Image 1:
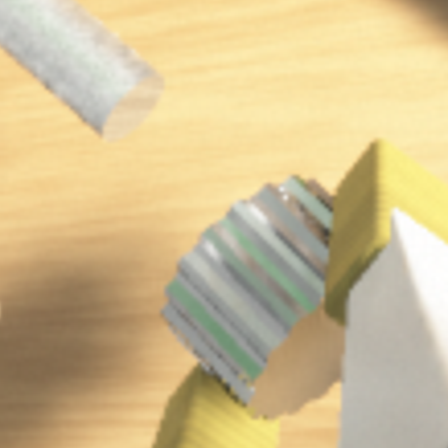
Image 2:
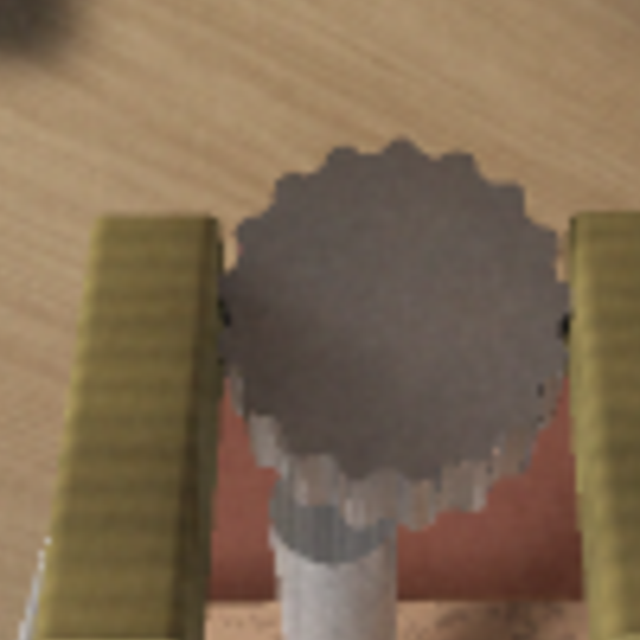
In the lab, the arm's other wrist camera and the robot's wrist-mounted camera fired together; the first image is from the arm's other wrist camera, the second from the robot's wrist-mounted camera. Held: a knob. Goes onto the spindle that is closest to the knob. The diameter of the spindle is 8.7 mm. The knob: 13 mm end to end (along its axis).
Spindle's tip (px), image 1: (134, 108)
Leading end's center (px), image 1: (245, 256)
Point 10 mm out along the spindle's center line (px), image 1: (206, 172)
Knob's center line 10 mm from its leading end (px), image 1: (311, 323)
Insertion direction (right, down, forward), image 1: [-0.74, -0.65, 0.18]
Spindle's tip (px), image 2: (333, 506)
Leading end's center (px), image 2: (394, 367)
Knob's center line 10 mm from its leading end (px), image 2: (394, 322)
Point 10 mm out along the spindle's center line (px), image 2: (329, 442)
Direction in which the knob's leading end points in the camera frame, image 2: [-0.02, 0.31, 0.95]
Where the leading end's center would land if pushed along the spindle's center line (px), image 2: (395, 488)
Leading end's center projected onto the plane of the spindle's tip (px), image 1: (115, 141)

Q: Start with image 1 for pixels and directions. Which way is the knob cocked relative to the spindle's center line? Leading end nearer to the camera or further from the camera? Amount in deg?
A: Further, 11 deg

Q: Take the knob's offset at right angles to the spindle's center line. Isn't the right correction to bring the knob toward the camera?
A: Yes

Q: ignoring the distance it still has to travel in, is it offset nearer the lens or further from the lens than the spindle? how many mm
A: further from the lens, 2 mm

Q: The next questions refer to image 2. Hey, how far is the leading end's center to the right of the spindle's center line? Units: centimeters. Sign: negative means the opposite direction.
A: 0.4
